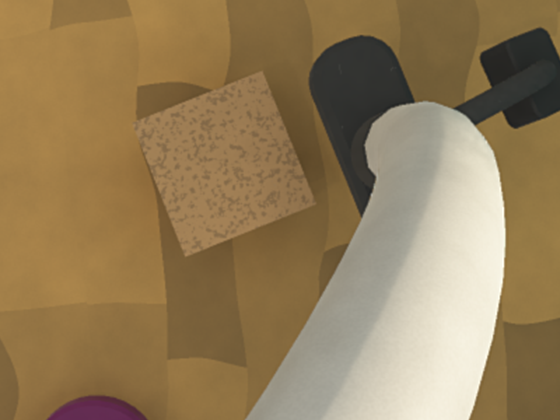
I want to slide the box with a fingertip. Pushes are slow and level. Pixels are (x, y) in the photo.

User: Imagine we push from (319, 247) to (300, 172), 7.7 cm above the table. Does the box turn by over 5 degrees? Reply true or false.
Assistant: true
